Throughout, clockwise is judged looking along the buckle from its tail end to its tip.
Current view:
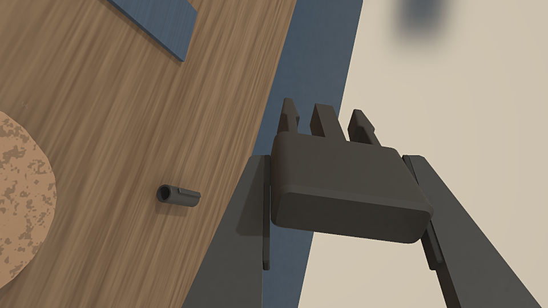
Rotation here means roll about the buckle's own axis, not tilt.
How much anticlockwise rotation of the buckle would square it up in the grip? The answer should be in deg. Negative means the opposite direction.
10
